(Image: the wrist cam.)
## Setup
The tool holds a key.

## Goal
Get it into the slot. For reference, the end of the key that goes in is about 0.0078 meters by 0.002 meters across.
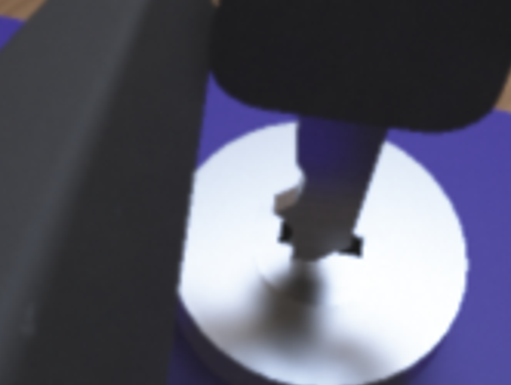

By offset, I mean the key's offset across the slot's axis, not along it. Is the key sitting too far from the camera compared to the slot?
No

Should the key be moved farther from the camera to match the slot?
Yes

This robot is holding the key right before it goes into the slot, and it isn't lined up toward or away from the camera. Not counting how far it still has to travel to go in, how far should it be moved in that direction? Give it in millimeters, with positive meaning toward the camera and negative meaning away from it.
-3.1 mm

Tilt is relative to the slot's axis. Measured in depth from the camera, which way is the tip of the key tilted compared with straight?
Toward the camera

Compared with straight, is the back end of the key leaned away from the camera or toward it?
Away from the camera

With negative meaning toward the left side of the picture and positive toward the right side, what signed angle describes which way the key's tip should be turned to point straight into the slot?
+1.9°

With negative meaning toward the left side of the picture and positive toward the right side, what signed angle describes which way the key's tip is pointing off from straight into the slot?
-1.9°

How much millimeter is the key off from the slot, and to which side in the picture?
1.5 mm to the left

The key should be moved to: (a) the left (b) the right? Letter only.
b

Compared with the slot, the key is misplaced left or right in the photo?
Left

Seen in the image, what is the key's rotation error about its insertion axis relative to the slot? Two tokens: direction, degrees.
anticlockwise 5.0
